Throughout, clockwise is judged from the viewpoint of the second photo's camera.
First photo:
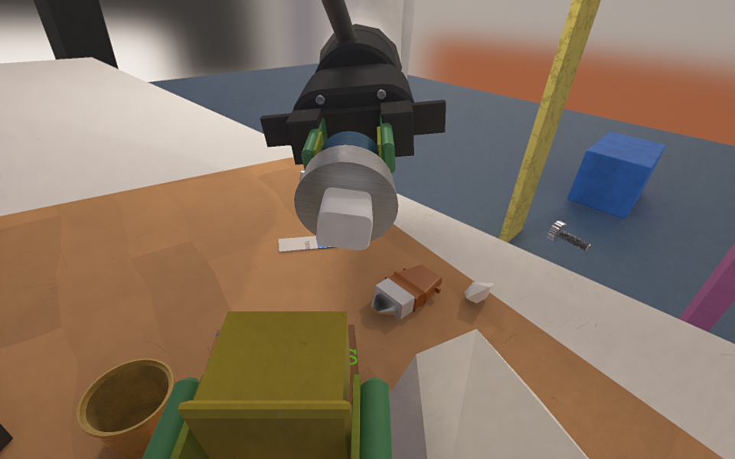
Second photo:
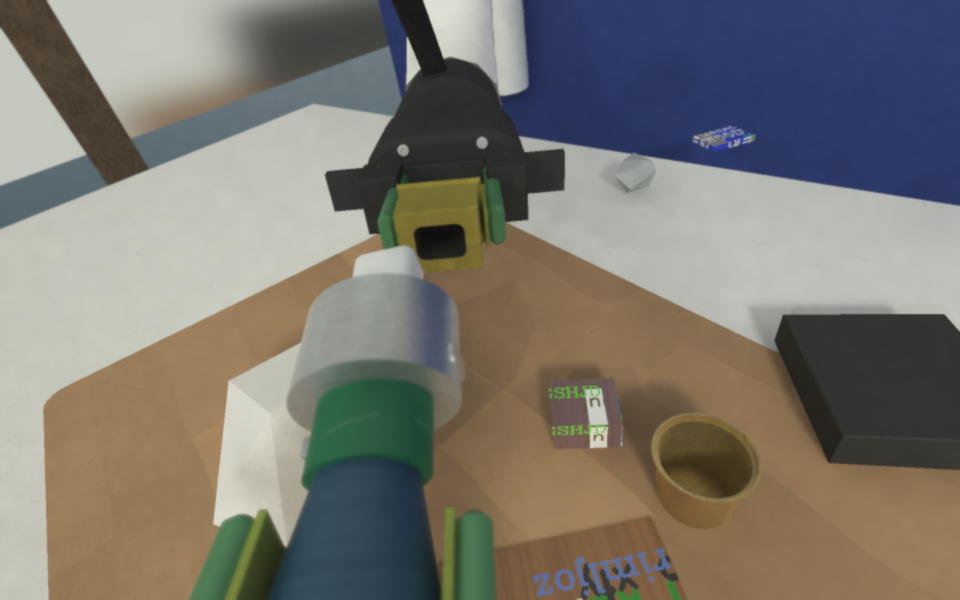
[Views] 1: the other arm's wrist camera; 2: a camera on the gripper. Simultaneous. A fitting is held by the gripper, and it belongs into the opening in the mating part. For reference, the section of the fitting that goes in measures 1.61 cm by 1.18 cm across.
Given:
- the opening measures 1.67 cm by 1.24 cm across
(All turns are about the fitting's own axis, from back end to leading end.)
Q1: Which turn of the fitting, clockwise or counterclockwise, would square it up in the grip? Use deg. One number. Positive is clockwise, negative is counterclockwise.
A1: 13
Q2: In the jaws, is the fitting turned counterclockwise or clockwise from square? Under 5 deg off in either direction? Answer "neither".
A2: counterclockwise
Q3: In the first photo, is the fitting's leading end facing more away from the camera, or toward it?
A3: toward
